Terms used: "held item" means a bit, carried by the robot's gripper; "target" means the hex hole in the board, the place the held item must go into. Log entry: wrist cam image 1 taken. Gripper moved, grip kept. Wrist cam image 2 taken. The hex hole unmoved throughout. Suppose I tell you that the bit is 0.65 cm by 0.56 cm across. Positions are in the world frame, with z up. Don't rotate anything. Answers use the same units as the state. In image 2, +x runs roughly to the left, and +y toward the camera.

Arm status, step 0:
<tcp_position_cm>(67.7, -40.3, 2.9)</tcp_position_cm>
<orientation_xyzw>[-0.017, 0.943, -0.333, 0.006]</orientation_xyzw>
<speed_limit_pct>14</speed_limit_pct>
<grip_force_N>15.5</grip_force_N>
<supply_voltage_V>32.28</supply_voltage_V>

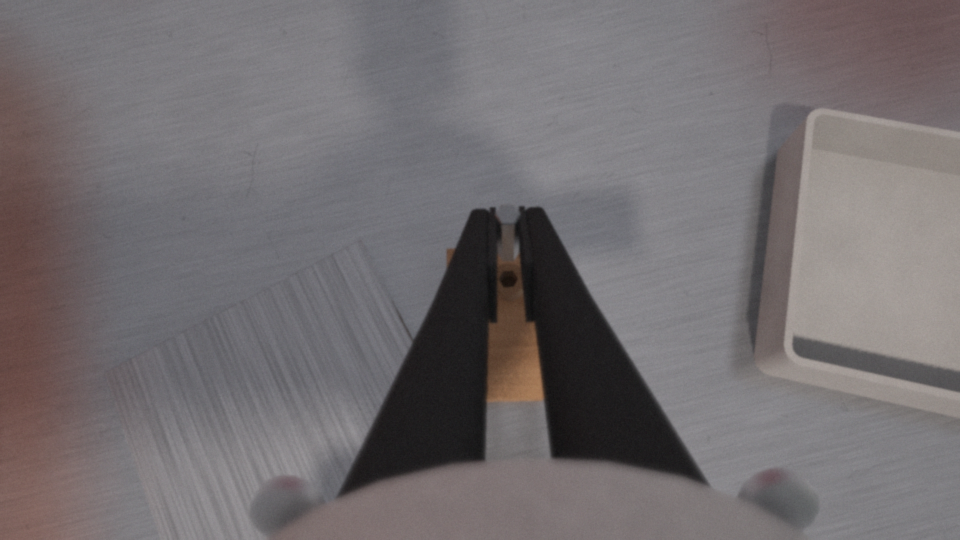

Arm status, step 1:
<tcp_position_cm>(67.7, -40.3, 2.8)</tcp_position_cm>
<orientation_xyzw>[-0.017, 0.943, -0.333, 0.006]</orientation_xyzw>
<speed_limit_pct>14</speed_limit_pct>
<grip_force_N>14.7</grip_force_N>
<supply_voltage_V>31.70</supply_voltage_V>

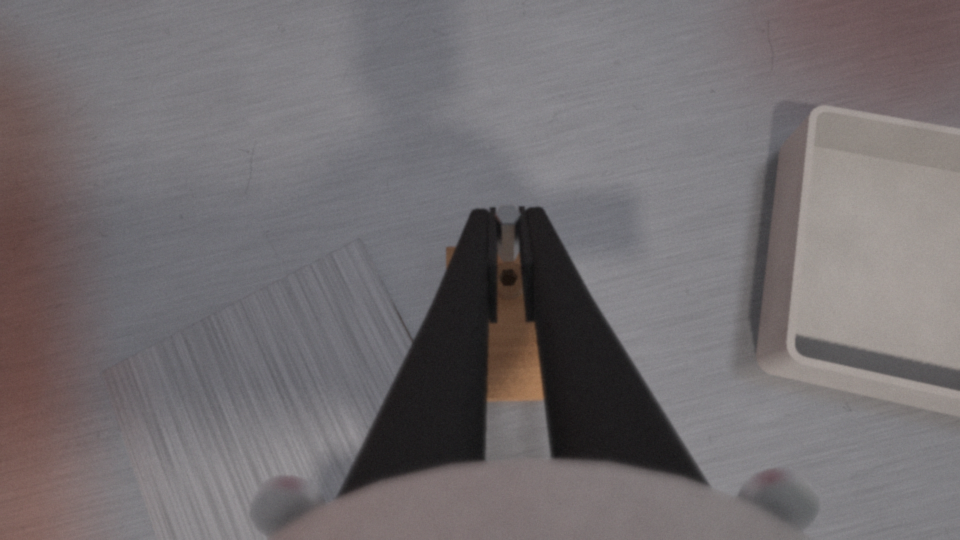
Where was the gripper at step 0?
(67.7, -40.3, 2.9)
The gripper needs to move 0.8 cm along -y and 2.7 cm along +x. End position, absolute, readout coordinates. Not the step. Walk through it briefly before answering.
Now at (67.7, -40.3, 2.8)
Move by (2.7, -0.8, 0.0)
x: 67.7 + 2.7 = 70.4
y: -40.3 - 0.8 = -41.1
z: 2.8 + 0.0 = 2.8
Answer: (70.4, -41.1, 2.8)
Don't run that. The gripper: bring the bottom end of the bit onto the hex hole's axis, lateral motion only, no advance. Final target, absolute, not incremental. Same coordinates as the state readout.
(67.7, -40.3, 2.8)
